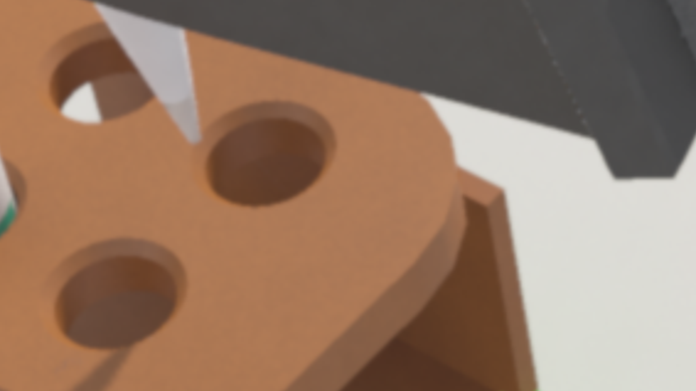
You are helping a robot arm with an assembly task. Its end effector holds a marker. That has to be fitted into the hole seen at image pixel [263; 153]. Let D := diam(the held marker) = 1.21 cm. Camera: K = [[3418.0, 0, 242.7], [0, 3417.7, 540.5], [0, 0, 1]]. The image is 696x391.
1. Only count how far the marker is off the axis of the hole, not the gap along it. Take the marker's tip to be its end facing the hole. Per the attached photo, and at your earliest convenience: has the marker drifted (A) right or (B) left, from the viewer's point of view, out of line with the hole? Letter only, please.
B

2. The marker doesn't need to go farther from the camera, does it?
Yes, it does.

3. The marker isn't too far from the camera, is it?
No, it isn't.

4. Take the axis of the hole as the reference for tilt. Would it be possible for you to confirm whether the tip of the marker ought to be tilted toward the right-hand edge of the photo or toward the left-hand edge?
It ought to be tilted toward the left-hand edge.
